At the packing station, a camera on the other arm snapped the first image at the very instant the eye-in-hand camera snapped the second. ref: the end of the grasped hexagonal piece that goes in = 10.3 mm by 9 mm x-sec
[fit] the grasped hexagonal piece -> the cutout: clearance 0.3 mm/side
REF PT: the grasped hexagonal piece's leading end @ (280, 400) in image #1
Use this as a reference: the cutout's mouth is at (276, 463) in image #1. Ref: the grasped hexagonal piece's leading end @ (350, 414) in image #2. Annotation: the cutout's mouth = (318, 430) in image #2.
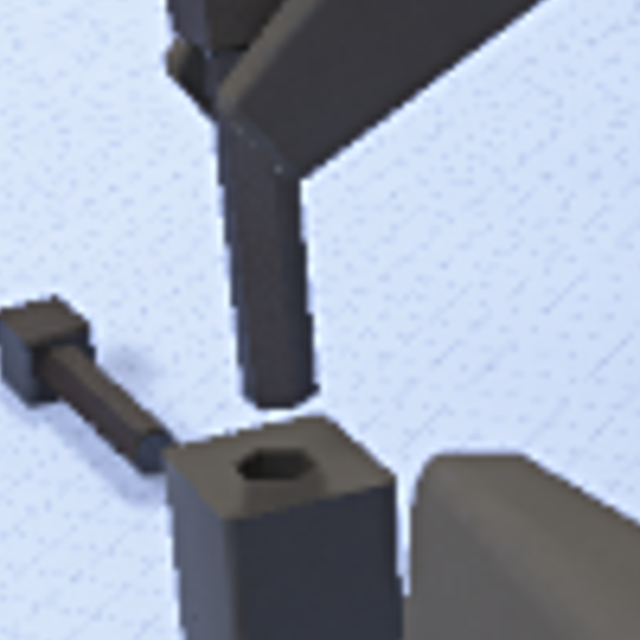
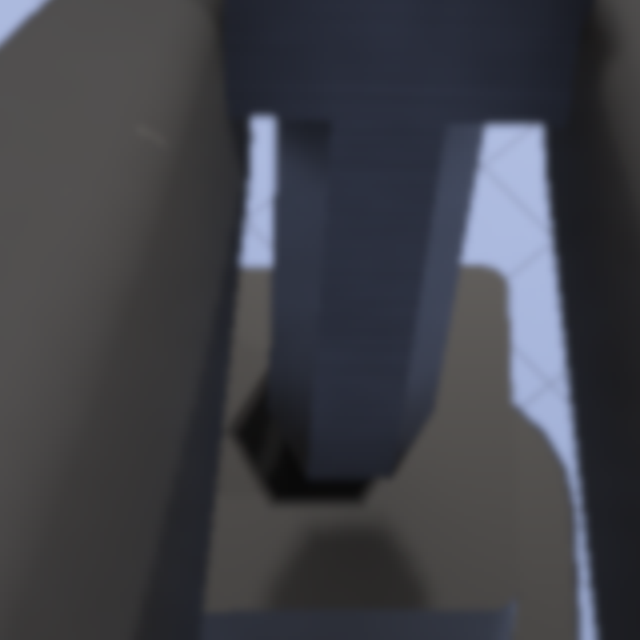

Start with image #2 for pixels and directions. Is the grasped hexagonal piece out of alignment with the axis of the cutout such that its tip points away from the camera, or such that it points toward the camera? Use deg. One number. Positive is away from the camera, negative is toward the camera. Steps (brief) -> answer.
Tip at (350, 414)
30 mm back along its center line: (374, 182)
If it were straight, that would be at (340, 182)
The difference has a component of 2.2 px toward the camera
At about 17.23 px/mm, that's 2.2 / 17.23 = 0.1 mm
Its rear end leans asin(0.1 / 30) = 0° that way
So: 0
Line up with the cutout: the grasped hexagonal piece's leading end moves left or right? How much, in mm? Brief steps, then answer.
Tip at (350, 414), cutout at (318, 430)
Gap along the axis ≈ 7.8 mm
Pushed straight in, it lands at (352, 461)
Its miss has a component of 32.8 px right
Scale that way ≈ 15.34 px/mm
Offset = 32.8 / 15.34 = 2.1 mm
So: 2.1 mm left
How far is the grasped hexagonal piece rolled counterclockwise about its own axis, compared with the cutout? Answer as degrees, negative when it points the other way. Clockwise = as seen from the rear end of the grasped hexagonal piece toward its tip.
0
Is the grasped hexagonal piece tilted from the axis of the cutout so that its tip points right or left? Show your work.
Tip at (350, 414)
30 mm back along its center line: (374, 182)
If it were straight, that would be at (340, 182)
The difference has a component of 34.1 px right
At about 19.59 px/mm, that's 34.1 / 19.59 = 1.7 mm
Its rear end leans asin(1.7 / 30) = 3° that way, so its tip points left
So: Left
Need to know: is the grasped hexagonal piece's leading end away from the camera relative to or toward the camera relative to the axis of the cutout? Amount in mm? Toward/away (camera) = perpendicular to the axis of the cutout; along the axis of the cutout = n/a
2.3 mm toward
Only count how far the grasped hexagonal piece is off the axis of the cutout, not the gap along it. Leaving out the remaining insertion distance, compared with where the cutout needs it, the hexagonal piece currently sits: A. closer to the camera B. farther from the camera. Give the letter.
A
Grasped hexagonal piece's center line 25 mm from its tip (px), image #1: (262, 217)
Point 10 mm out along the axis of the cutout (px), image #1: (270, 394)
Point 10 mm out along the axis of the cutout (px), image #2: (313, 367)
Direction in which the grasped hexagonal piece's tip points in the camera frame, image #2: [-0.06, 0.53, 0.84]
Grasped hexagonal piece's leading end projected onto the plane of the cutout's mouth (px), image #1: (284, 453)
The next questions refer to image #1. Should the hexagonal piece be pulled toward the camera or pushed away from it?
pulled
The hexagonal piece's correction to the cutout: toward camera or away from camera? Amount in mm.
Toward camera, 2.9 mm.
